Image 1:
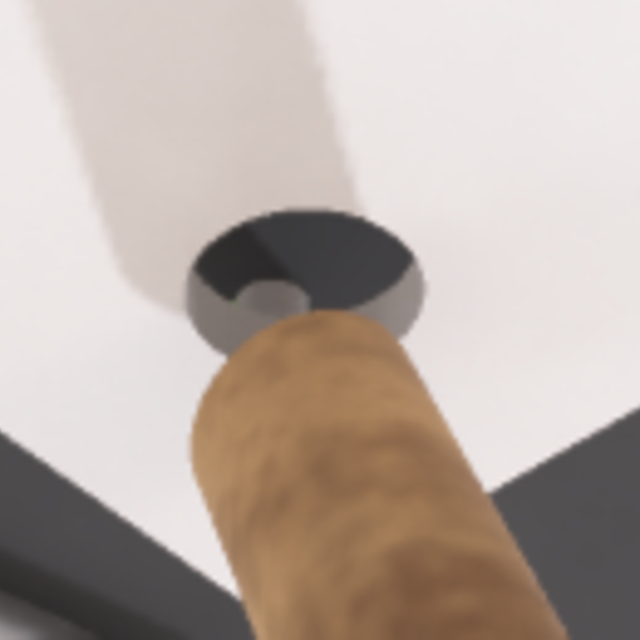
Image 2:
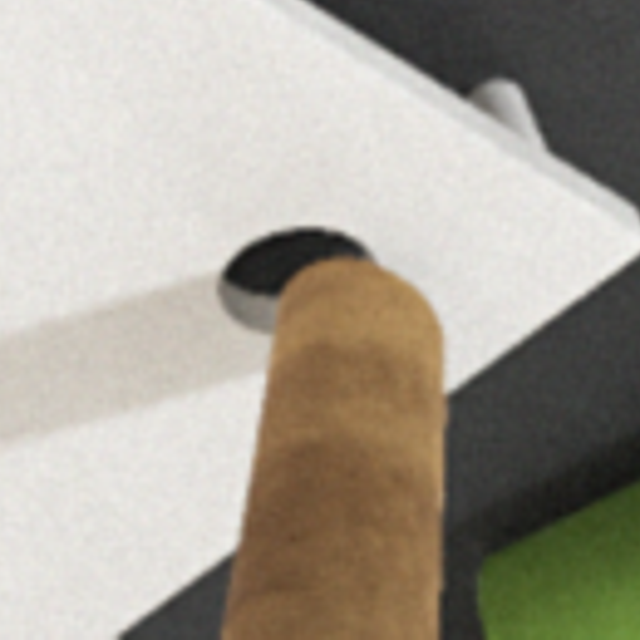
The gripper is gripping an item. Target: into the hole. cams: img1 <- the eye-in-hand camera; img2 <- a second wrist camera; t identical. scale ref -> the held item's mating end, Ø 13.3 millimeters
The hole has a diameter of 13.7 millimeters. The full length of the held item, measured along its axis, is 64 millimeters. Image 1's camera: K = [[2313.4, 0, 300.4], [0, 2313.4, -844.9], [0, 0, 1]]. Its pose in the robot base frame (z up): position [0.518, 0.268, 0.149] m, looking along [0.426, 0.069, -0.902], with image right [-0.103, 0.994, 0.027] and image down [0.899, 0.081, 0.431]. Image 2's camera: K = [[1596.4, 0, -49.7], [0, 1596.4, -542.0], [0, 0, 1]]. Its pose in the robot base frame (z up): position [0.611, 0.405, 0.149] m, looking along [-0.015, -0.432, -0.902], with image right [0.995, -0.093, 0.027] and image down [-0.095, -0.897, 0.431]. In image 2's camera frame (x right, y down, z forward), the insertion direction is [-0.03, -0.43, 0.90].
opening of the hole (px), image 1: (304, 294)
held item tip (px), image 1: (306, 423)
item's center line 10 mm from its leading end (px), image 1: (366, 550)
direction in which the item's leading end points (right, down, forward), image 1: [-0.31, -0.13, 0.94]
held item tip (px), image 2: (360, 333)
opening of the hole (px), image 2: (298, 283)
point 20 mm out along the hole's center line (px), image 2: (360, 530)
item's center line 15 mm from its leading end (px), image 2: (345, 480)
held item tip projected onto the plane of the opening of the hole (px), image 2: (344, 276)
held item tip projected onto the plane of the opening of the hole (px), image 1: (303, 340)
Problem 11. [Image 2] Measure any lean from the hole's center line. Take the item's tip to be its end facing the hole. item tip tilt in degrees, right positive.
15
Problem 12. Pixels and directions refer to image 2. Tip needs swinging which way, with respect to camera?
Toward the camera.
